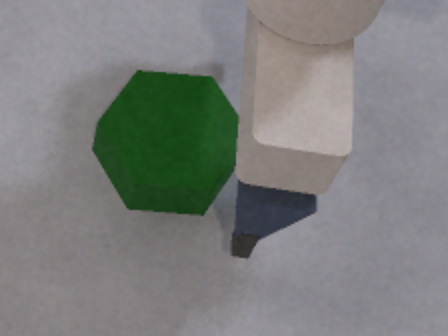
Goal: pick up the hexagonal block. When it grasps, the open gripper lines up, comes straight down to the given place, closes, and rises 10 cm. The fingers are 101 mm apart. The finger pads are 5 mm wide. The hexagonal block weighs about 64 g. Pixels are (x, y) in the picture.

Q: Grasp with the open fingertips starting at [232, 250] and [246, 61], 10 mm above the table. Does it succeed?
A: No
